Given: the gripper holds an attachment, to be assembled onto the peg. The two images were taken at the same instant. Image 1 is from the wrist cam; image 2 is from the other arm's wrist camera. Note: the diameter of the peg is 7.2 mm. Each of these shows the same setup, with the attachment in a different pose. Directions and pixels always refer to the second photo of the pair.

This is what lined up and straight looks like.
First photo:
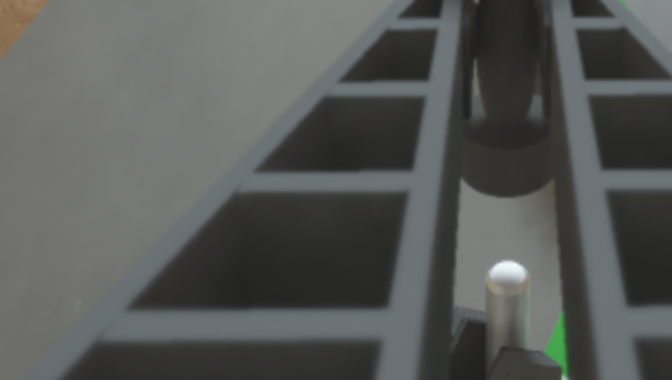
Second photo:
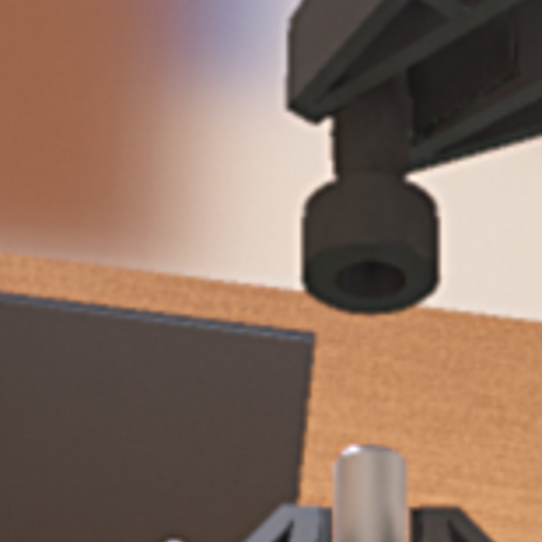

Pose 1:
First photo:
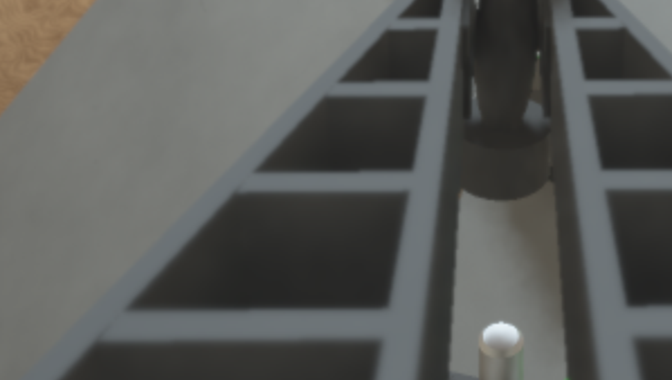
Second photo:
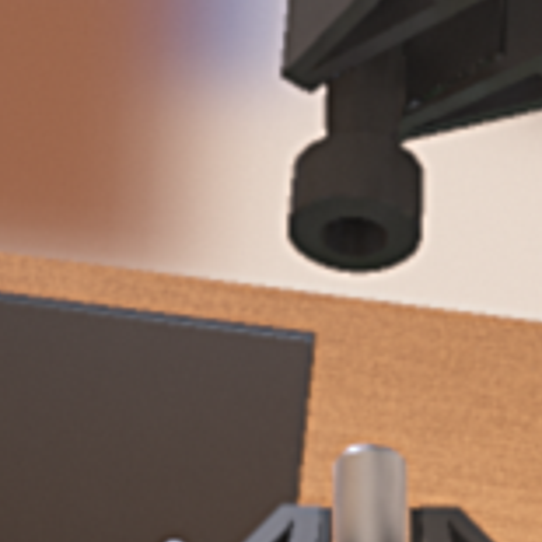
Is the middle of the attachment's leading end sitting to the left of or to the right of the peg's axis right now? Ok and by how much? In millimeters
left, 2 mm
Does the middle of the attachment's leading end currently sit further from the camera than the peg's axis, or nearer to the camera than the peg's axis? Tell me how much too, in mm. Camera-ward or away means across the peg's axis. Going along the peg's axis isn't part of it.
further, 2 mm
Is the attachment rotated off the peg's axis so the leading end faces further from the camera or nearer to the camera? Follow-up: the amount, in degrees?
nearer, 1°
